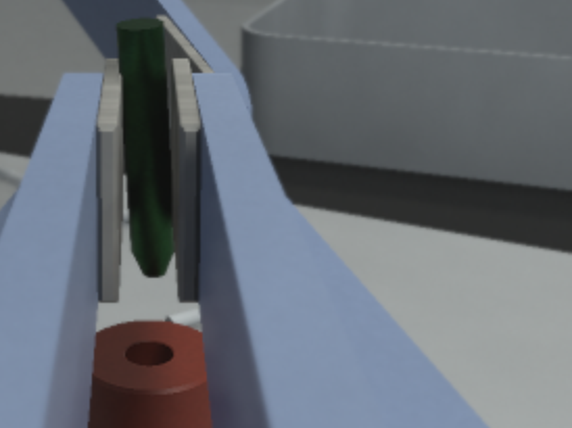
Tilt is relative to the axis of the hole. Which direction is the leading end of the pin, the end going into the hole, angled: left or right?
right
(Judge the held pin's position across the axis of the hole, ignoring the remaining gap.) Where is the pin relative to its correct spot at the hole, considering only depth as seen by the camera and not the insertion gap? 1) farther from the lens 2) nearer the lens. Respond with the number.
2
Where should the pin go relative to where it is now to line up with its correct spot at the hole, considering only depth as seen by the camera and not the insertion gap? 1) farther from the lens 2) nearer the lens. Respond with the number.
1
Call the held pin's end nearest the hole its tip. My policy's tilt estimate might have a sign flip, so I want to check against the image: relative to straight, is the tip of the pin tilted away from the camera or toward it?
The tip is tilted away from the camera.
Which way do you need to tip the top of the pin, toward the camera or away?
away
